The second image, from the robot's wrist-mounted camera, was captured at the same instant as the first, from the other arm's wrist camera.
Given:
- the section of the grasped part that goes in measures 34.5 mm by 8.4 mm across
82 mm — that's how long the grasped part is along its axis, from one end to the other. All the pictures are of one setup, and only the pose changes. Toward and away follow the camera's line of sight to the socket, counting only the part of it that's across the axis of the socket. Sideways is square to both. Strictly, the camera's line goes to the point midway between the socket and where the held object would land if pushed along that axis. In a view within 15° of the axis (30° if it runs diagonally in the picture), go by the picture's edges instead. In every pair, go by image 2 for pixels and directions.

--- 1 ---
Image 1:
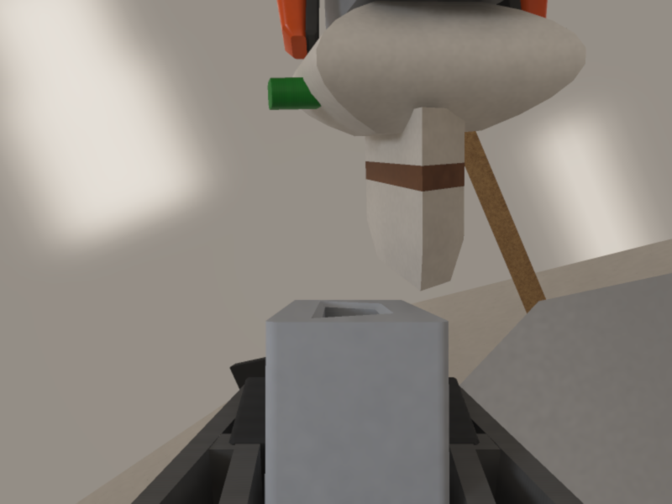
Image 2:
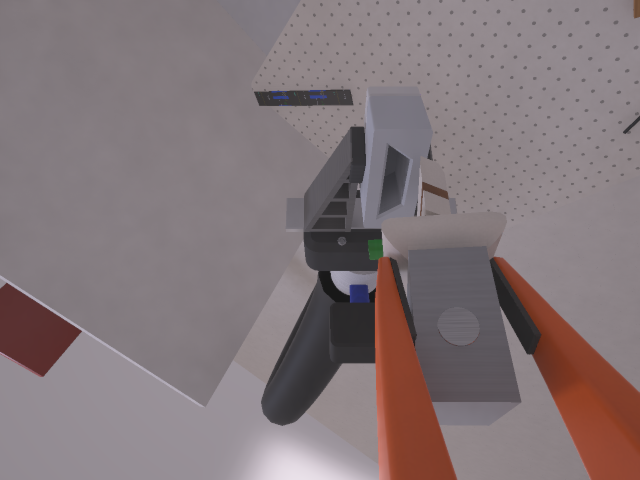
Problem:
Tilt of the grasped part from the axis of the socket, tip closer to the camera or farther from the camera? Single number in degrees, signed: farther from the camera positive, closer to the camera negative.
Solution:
-11
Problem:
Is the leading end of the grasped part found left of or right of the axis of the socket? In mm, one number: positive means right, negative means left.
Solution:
12.5
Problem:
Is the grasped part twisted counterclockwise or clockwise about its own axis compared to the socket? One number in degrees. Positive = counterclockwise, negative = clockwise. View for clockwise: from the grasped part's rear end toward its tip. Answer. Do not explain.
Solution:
9
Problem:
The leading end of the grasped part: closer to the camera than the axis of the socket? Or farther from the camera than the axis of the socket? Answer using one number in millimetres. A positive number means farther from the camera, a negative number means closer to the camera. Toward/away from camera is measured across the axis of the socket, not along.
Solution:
-3.2
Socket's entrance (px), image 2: (394, 184)
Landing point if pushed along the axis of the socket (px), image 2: (425, 169)

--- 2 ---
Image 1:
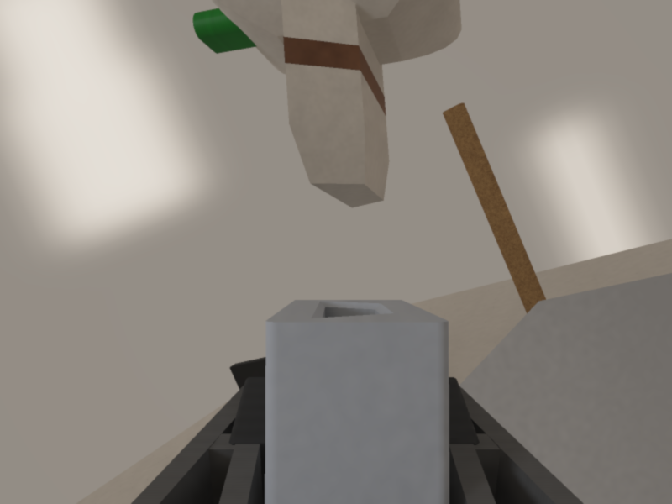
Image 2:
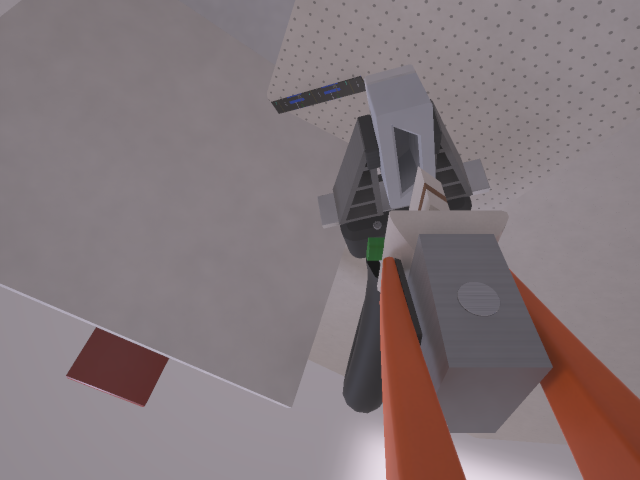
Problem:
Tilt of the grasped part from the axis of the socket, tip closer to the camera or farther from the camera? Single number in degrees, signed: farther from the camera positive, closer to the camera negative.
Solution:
3
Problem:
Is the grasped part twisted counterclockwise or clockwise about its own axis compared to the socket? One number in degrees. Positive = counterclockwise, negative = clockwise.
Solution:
-14
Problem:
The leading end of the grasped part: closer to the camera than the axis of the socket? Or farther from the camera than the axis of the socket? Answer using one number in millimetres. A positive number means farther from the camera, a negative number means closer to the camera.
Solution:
2.7
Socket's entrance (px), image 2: (409, 161)
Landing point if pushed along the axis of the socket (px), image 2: (410, 166)

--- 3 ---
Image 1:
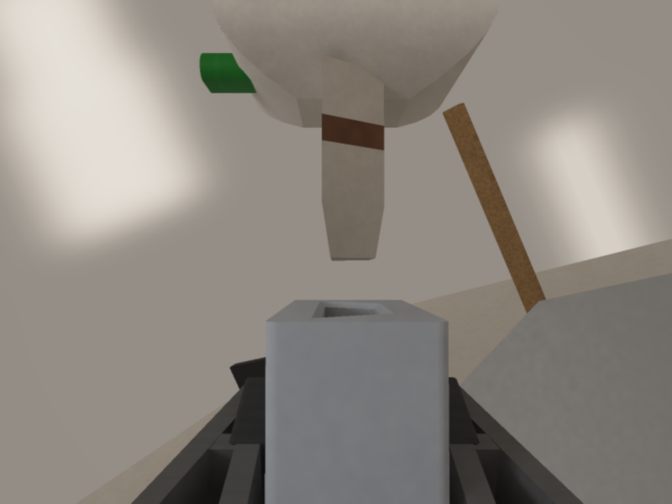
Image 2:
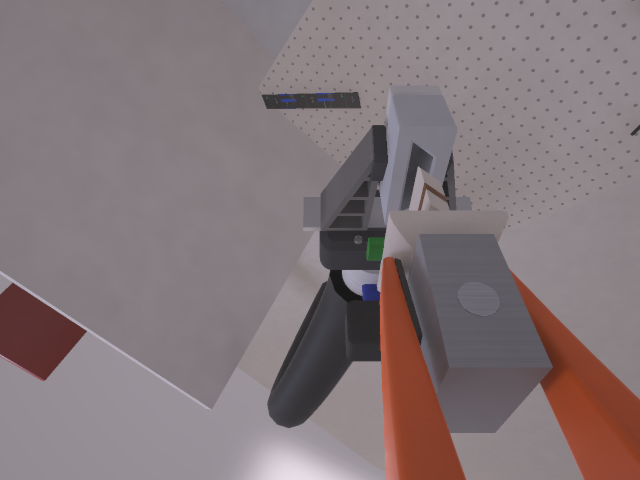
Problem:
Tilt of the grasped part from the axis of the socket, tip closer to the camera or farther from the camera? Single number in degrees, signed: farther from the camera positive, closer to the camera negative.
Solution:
0
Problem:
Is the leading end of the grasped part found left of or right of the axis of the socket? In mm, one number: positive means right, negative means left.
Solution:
0.0
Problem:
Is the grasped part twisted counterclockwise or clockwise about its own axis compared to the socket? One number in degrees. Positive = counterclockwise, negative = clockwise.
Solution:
0
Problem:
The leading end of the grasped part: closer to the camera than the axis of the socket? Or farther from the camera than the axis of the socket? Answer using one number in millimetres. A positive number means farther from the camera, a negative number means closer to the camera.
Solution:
0.0
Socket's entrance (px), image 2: (417, 181)
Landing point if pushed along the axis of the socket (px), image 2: (417, 181)

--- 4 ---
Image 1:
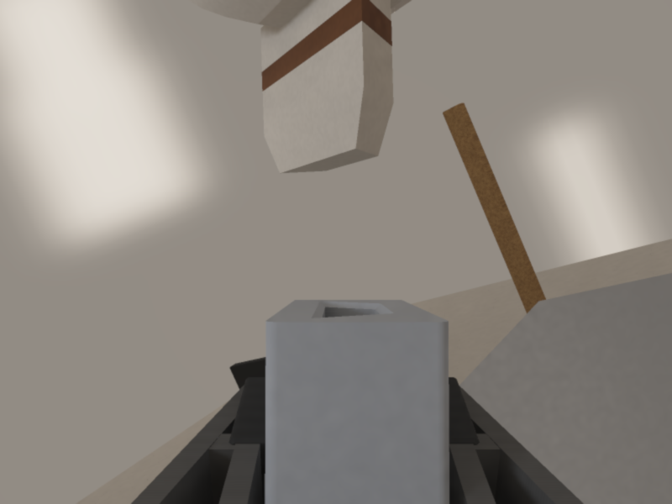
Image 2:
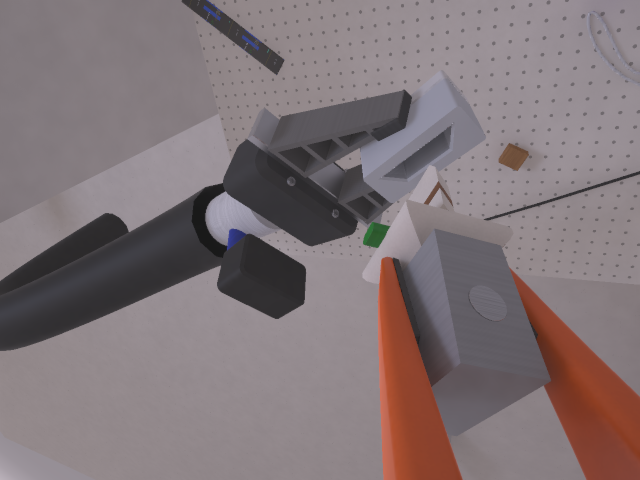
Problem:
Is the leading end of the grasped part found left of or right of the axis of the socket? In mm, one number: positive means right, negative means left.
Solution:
-3.8
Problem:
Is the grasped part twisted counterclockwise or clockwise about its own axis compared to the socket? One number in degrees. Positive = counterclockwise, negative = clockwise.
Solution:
27
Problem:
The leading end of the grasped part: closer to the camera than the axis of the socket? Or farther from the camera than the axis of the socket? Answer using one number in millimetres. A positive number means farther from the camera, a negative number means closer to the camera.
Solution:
-1.7
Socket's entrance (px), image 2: (422, 159)
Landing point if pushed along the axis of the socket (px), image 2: (412, 159)

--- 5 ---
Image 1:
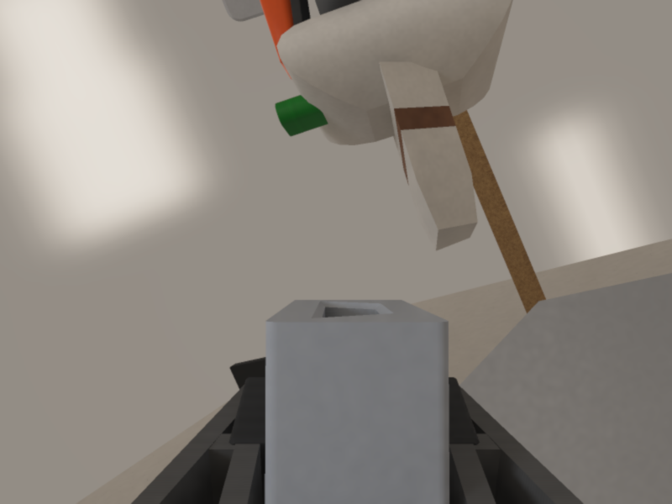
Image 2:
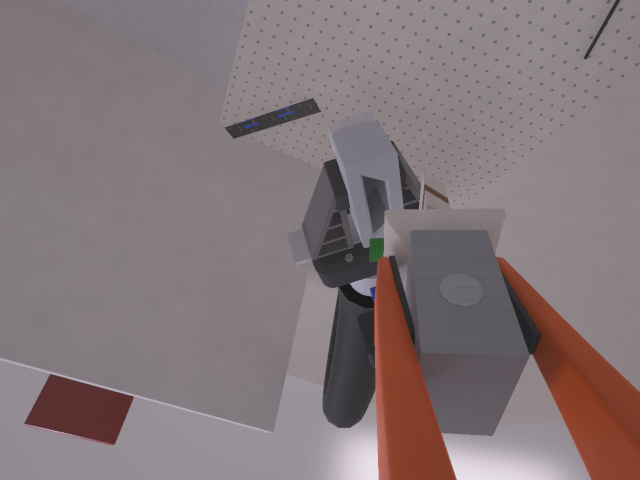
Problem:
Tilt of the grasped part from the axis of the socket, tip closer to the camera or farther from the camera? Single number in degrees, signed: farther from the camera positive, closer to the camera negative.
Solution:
11
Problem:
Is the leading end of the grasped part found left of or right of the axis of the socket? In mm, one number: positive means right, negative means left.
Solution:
18.7
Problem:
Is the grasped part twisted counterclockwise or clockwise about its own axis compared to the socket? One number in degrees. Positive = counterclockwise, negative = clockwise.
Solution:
-8
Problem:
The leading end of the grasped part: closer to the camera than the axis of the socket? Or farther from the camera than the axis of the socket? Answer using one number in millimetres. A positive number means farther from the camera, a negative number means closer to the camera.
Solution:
-2.2
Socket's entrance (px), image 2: (378, 205)
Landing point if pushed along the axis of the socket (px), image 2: (417, 180)

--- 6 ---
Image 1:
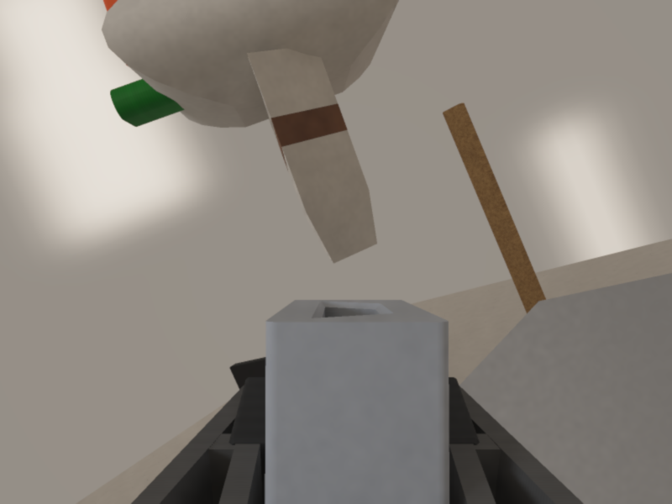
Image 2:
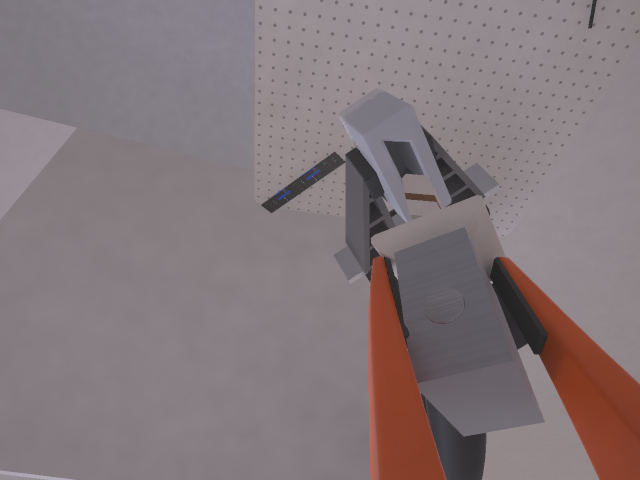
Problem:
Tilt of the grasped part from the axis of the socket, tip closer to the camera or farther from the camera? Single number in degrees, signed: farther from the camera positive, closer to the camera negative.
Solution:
1
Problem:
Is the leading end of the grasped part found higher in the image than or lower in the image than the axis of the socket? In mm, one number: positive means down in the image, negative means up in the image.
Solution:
2.7
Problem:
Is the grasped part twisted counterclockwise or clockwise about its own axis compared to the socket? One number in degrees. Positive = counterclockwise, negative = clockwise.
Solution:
3
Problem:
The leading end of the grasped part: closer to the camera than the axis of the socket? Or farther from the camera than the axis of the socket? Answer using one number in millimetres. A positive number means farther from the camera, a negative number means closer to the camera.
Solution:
6.1
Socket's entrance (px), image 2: (411, 171)
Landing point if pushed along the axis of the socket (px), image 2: (415, 184)
